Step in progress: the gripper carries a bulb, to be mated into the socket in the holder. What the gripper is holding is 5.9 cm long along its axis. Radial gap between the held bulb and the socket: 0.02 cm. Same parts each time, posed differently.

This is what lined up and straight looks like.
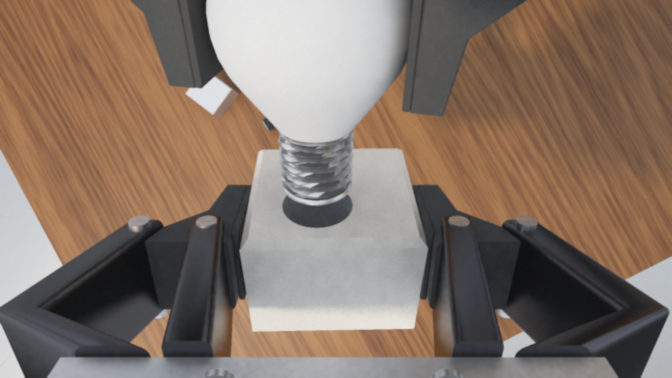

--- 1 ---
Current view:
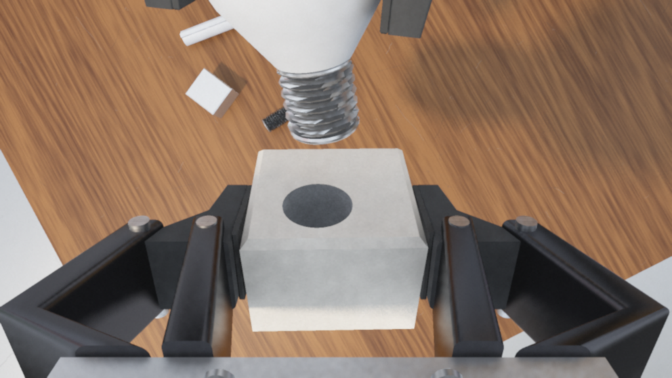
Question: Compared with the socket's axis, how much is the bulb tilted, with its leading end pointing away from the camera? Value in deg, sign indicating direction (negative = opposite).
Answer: -2.0
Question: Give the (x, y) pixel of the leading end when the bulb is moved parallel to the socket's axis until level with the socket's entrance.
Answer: (325, 188)
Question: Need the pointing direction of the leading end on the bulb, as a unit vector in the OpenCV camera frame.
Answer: [0.13, 0.81, 0.58]
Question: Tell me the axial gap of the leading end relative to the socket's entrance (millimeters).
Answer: 17.8 mm

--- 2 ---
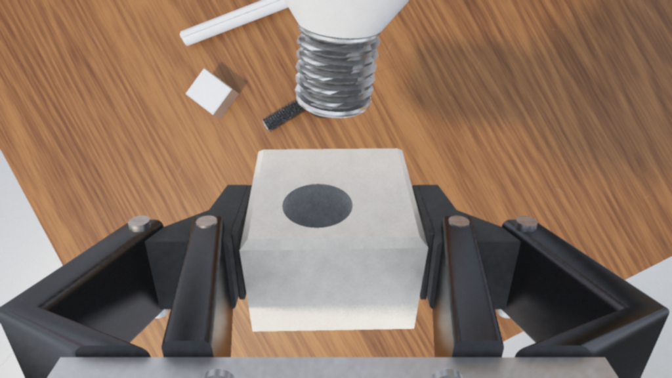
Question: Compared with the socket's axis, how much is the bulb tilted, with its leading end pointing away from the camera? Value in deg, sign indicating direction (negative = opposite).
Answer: 1.0
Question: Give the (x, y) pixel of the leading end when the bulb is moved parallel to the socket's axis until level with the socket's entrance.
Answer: (332, 195)
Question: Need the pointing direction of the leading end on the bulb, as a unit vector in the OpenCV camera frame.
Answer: [-0.08, 0.78, 0.62]
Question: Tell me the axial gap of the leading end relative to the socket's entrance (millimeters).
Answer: 26.2 mm

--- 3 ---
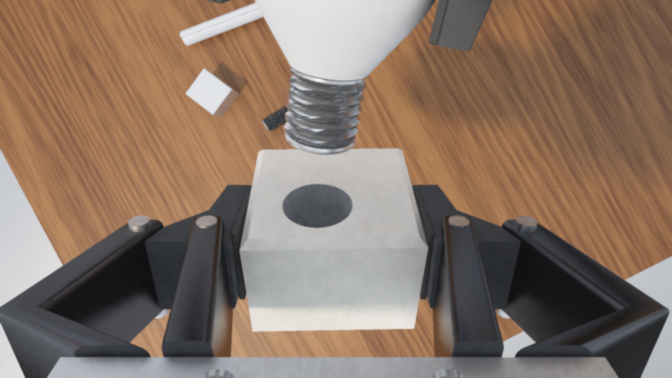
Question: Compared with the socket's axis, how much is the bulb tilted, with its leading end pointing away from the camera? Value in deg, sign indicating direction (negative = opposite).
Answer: -5.6
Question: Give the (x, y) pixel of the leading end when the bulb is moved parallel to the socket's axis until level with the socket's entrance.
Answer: (320, 197)
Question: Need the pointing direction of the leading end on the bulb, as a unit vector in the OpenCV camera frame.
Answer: [-0.14, 0.84, 0.52]
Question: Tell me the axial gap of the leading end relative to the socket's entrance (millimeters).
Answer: 16.9 mm

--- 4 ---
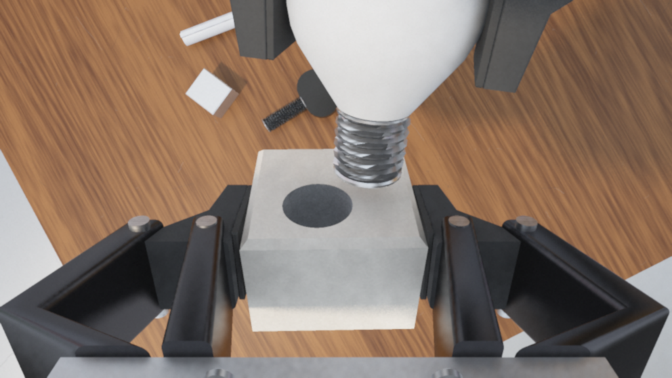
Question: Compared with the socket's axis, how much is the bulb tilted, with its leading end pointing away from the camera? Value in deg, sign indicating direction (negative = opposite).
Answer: -4.3
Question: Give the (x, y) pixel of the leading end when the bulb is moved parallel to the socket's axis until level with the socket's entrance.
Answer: (365, 198)
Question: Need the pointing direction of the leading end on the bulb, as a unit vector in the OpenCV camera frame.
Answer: [-0.06, 0.84, 0.55]
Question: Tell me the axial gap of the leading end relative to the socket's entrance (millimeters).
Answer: 8.3 mm

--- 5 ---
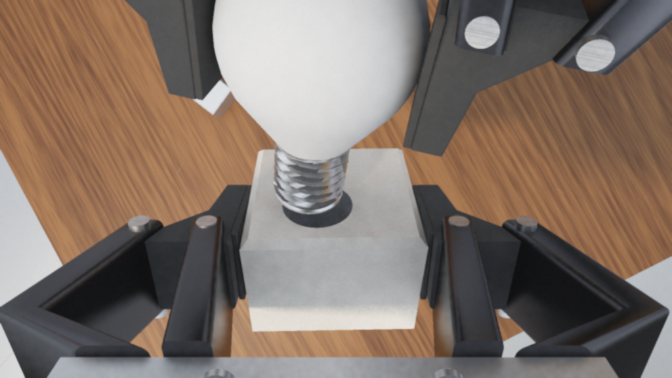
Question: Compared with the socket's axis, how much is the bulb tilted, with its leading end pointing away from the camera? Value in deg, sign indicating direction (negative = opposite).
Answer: 7.2
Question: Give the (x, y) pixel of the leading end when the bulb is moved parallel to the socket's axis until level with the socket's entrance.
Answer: (308, 203)
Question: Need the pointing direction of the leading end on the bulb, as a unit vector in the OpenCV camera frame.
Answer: [-0.10, 0.71, 0.69]
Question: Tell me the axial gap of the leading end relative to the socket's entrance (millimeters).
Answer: 3.9 mm
